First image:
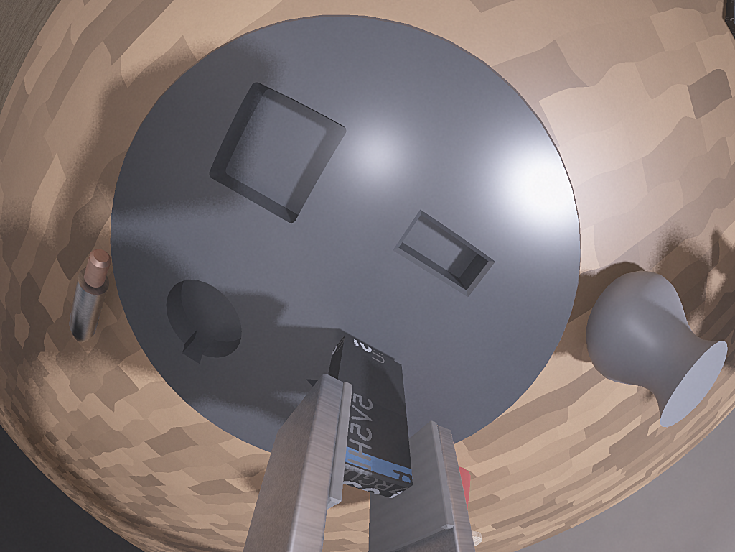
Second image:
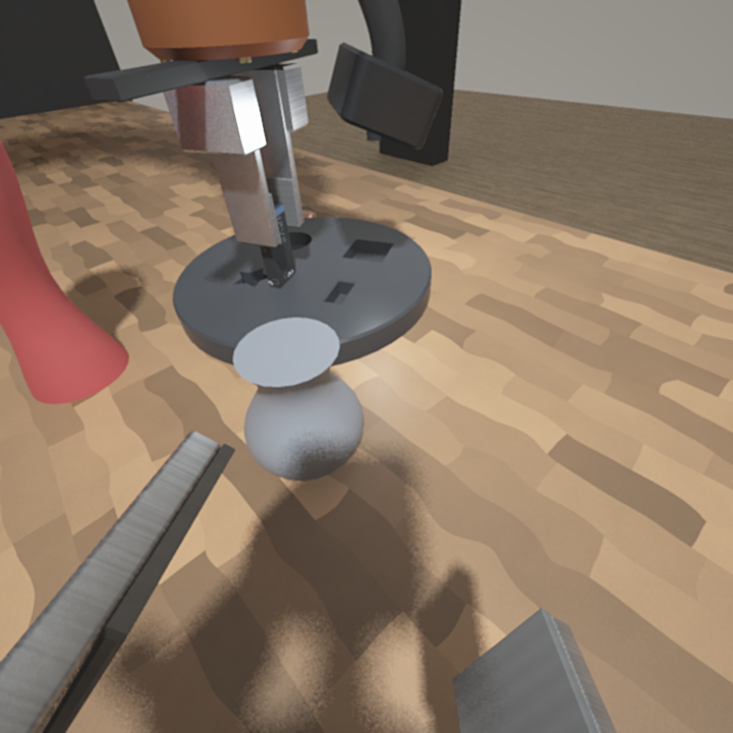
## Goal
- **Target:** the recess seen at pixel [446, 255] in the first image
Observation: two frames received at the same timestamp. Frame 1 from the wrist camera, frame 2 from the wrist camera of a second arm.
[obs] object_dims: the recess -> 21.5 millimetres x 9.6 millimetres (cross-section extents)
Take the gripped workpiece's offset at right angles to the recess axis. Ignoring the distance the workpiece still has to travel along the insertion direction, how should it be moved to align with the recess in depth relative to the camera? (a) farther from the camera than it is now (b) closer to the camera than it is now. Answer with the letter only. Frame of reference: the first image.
b
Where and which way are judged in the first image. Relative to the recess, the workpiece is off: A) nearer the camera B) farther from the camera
B
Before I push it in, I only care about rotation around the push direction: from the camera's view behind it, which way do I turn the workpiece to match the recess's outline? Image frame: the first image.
Counterclockwise
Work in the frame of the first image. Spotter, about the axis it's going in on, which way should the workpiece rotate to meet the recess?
Counterclockwise
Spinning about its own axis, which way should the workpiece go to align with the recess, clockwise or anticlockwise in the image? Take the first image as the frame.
It should go anticlockwise.
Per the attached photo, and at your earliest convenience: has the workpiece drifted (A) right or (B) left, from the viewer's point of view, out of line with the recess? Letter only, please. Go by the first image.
B
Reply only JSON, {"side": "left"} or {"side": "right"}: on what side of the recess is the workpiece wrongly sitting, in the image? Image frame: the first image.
{"side": "left"}
